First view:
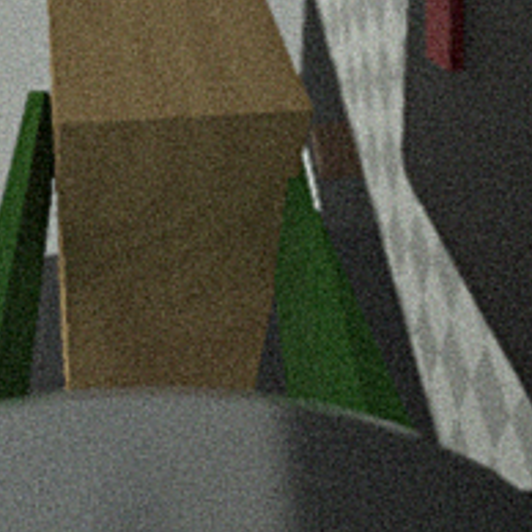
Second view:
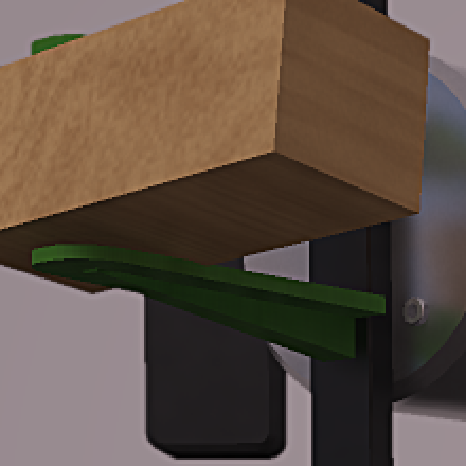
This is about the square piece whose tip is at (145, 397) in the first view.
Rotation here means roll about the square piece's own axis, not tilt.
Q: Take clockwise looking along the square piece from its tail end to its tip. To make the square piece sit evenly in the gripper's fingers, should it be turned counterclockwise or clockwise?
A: clockwise
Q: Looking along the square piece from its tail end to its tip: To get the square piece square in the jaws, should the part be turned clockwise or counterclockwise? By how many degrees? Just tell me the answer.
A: clockwise, 8.0 degrees
